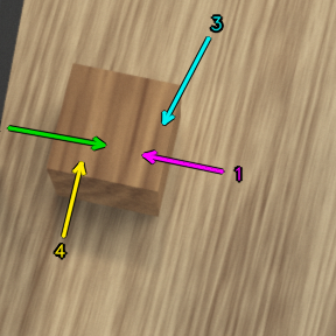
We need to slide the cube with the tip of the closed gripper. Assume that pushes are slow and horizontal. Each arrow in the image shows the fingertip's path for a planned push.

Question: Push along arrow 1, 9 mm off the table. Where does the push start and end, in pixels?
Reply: From (222, 171) to (144, 155)

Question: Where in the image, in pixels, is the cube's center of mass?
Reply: (117, 142)

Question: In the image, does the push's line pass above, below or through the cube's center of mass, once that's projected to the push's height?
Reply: Through it

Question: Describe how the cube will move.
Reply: It slides along with almost no turn.
